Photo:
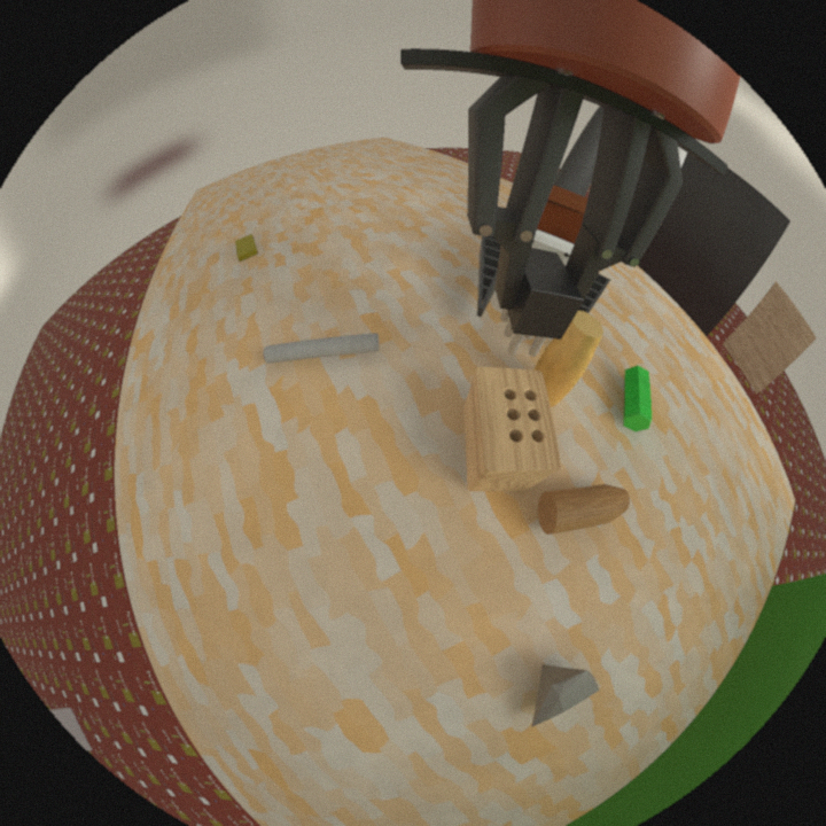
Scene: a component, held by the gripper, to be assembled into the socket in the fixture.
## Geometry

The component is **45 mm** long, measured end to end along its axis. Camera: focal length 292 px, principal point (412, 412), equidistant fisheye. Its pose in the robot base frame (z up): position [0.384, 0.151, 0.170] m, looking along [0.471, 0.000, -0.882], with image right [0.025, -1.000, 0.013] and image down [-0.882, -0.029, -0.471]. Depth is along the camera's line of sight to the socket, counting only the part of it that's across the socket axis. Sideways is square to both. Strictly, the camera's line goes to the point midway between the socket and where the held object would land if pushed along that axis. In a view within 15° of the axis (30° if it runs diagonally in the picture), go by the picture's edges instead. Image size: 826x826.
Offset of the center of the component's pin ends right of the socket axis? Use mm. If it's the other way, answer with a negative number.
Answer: -22.7
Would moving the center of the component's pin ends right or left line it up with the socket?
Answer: Right
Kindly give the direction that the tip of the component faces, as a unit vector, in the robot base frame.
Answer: [0.00, 0.02, -1.00]
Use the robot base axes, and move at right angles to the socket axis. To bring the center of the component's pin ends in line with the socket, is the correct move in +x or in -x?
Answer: -x
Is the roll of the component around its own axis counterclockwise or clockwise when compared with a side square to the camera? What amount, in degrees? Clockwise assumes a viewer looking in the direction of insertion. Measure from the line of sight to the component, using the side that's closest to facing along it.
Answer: Counterclockwise, 28°
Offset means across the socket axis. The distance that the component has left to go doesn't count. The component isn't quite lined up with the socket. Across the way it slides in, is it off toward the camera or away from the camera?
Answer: away
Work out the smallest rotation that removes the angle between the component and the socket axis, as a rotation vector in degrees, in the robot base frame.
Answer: [-1, 0, 0]
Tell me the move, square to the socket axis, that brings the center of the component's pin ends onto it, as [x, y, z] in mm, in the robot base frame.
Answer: [-39.7, -1.6, 0.0]
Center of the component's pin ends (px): (518, 335)
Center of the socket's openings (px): (524, 413)
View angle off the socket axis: 35°
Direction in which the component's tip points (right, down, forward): [-0.03, 0.47, 0.88]
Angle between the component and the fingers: 2°
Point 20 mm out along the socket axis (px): (538, 393)
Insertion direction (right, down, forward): [-0.01, 0.47, 0.88]
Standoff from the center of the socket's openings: 16.3 mm
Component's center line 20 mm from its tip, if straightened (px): (529, 308)
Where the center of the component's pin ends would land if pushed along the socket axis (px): (510, 354)
